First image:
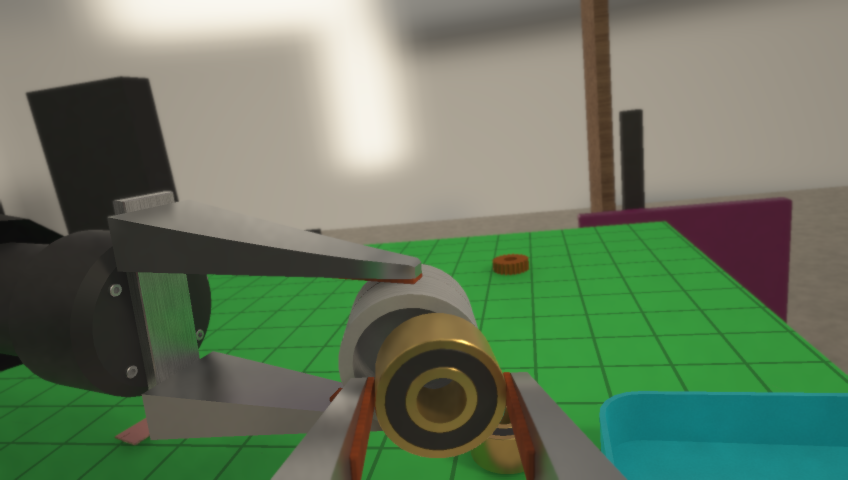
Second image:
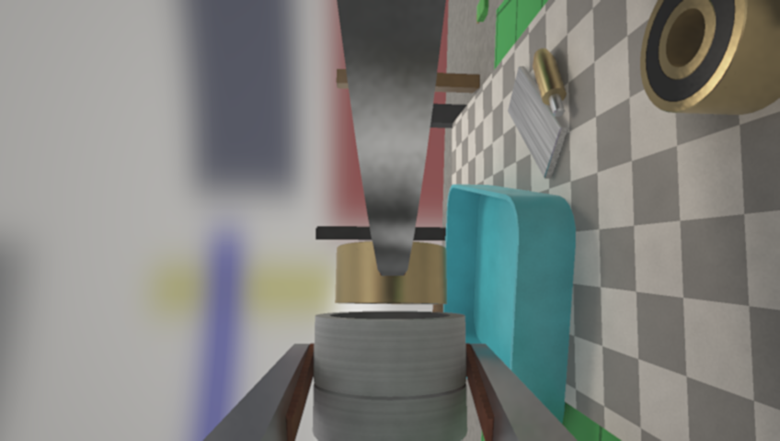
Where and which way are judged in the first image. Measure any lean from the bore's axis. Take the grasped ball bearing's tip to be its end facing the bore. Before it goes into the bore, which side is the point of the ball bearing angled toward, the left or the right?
It's angled toward the left.
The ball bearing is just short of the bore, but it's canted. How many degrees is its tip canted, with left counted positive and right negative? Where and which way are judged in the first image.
+3°
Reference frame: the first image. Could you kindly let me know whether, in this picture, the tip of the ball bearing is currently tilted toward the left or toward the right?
The tip is tilted toward the left.
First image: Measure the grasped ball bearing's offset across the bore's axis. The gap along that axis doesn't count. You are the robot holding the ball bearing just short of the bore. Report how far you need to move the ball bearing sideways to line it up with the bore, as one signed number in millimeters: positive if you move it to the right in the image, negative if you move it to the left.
-7.0 mm
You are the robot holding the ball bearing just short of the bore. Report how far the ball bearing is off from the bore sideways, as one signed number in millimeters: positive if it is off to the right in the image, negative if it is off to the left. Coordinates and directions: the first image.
+7.0 mm
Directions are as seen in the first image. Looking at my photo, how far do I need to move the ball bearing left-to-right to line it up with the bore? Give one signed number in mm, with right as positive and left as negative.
-7.0 mm
